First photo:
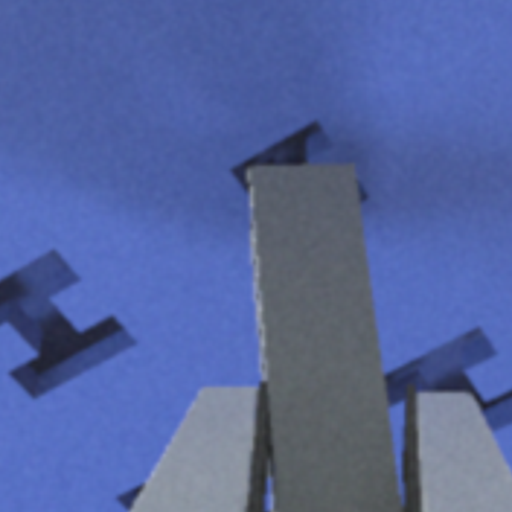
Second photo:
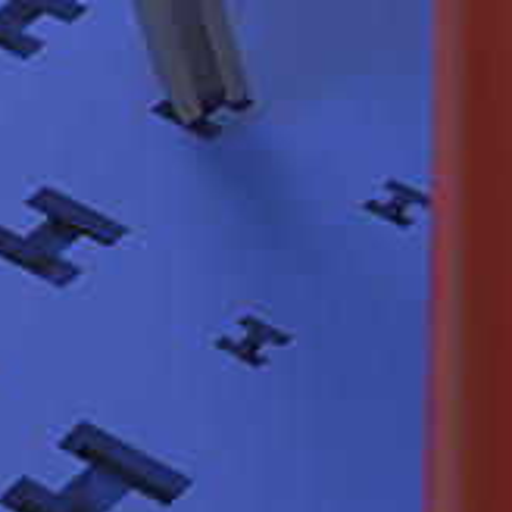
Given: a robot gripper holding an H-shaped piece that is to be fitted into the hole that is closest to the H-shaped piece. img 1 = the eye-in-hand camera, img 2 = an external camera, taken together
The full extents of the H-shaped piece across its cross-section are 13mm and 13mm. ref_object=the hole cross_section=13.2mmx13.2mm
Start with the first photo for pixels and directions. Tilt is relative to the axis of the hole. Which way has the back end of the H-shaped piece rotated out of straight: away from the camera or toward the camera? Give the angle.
Away from the camera, 14°
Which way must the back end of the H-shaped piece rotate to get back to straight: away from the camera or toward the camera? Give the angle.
Toward the camera, 14°
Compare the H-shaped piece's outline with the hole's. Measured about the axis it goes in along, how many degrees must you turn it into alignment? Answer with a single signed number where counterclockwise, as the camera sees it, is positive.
+33 degrees
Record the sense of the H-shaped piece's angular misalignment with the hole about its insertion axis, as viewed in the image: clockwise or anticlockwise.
clockwise
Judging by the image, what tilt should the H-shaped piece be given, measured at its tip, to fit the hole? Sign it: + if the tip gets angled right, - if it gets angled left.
3°
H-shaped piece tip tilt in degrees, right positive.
-3
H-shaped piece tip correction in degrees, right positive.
3
